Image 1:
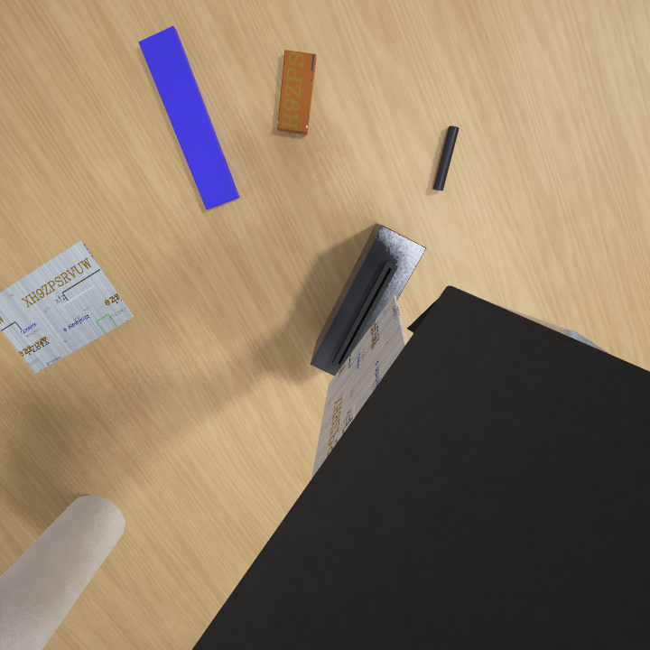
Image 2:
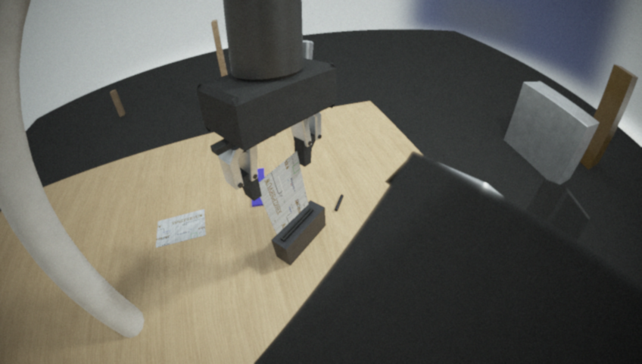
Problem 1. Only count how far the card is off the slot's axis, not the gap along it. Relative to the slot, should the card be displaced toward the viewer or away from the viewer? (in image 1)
Toward the viewer

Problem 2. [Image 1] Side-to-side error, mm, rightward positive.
-2.9 mm

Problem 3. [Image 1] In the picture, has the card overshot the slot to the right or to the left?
It has overshot to the left.

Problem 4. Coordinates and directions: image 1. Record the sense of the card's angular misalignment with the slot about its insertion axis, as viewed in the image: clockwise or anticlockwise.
clockwise

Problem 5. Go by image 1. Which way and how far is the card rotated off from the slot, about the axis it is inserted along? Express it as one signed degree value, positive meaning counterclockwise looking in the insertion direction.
-6°

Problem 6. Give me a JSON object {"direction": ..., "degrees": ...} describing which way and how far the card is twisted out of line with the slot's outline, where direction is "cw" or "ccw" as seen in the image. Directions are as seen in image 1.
{"direction": "cw", "degrees": 6}

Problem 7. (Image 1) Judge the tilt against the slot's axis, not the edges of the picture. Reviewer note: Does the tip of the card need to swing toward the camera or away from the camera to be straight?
The tip needs to swing 5° away from the camera.

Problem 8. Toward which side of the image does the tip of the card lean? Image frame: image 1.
Right

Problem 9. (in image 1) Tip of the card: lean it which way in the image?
Left

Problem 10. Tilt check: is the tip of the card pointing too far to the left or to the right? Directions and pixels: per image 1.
right
